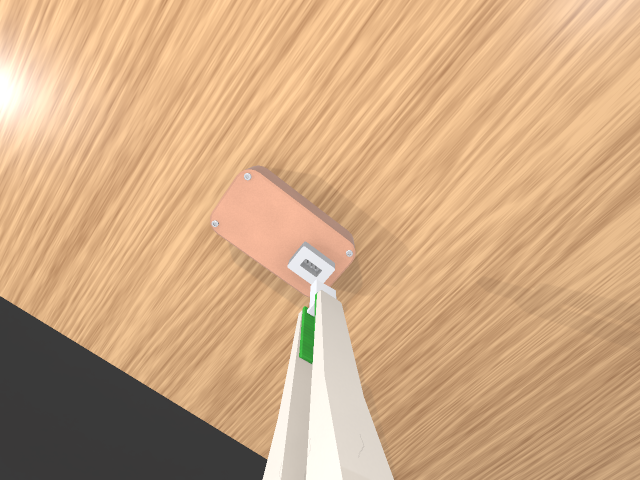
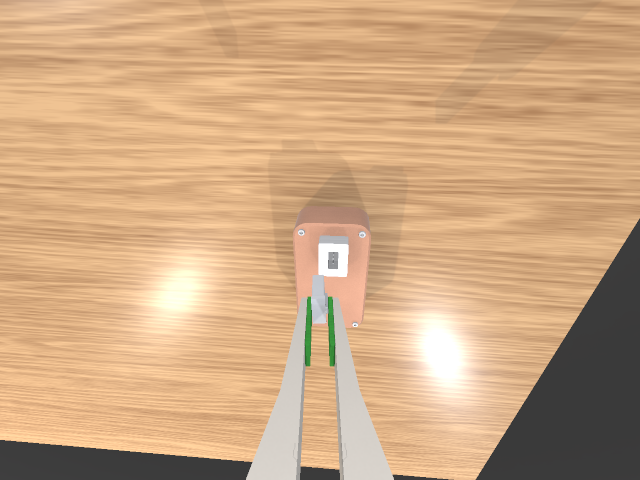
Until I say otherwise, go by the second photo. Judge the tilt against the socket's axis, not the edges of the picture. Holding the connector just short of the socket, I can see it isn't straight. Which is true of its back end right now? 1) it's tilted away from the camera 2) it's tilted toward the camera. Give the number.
2

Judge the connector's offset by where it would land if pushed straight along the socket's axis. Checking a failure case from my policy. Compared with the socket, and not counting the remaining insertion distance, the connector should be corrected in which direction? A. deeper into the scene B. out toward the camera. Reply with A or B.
A

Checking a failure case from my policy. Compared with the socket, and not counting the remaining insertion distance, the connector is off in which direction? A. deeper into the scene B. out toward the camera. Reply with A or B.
B

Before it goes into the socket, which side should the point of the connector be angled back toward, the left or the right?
It should be angled back toward the right.

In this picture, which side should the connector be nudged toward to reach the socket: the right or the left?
It should be nudged toward the right.

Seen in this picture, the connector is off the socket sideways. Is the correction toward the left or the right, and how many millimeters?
Toward the right, 6.5 mm

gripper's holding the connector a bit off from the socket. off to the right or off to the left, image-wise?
to the left
